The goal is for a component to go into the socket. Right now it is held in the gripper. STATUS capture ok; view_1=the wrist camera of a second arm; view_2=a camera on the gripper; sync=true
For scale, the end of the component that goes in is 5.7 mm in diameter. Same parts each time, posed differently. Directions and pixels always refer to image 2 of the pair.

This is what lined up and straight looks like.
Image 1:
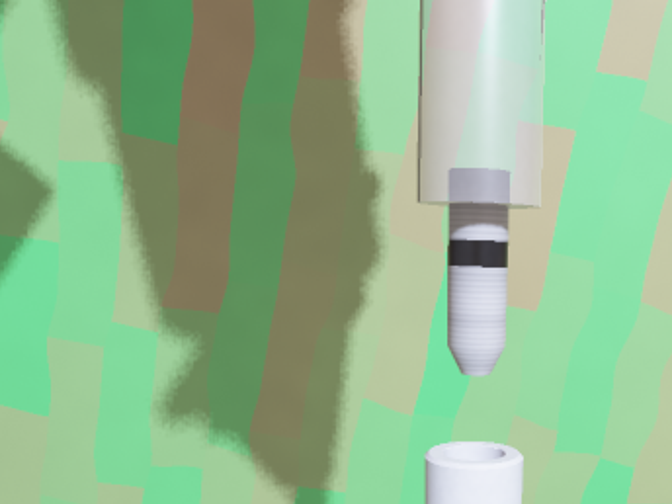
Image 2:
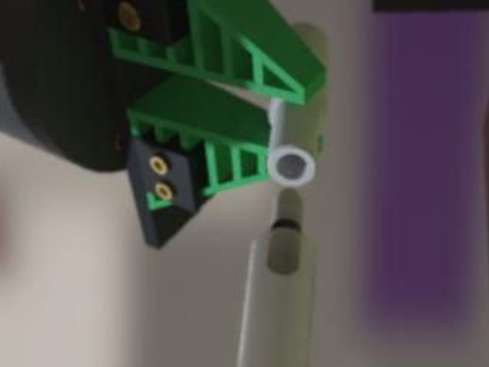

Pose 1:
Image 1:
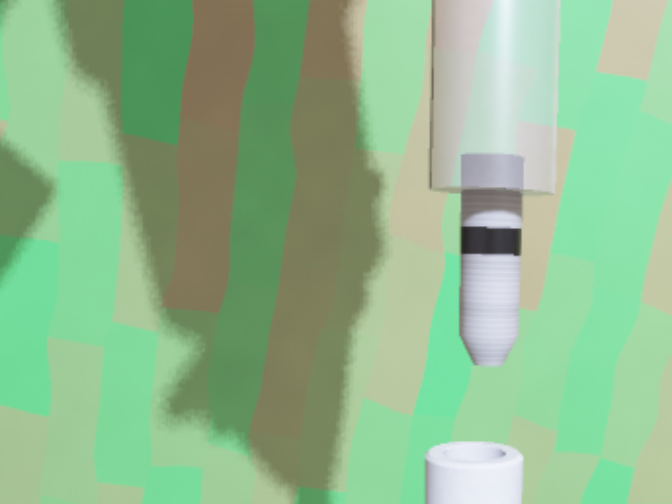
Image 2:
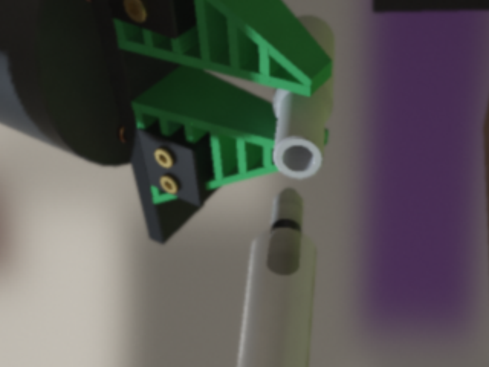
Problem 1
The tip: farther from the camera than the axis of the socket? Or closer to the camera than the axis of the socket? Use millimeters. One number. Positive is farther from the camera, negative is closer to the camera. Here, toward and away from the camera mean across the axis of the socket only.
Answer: 1.3
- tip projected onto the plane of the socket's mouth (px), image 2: (292, 163)

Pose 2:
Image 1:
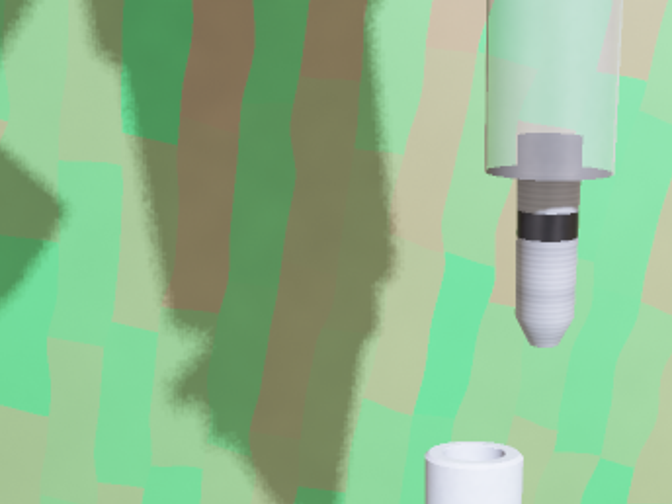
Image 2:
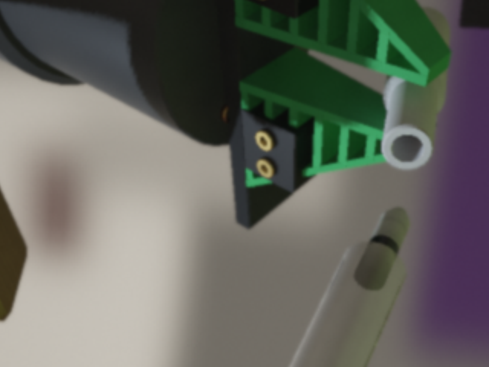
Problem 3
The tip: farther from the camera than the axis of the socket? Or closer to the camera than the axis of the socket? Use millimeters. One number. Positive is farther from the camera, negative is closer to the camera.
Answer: 6.6
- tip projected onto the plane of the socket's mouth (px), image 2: (404, 176)

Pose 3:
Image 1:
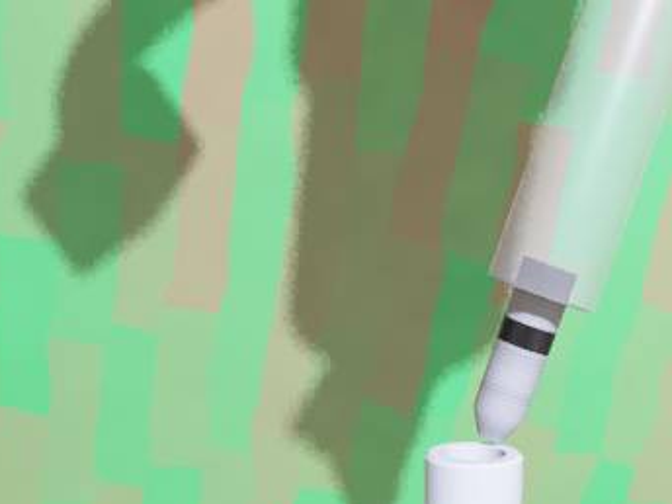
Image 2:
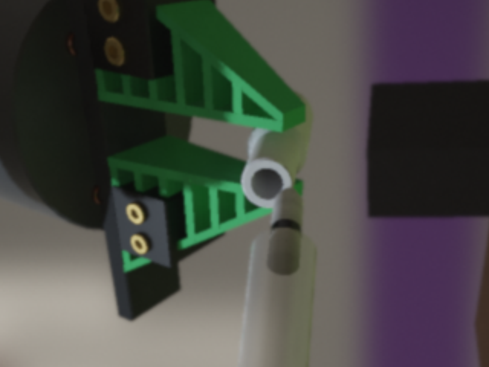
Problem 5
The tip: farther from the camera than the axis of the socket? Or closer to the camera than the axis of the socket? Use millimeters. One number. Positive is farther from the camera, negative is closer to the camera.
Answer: 0.4
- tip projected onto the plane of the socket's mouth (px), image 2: (289, 192)

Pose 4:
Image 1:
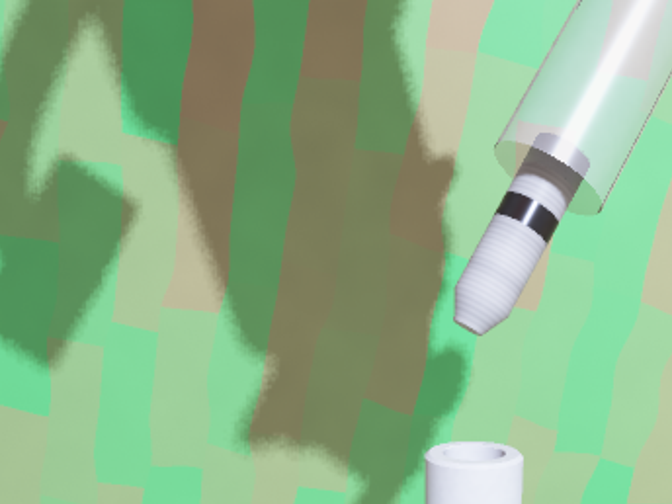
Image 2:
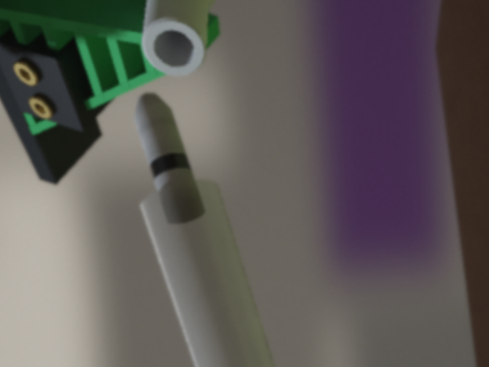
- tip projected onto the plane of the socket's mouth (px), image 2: (153, 46)
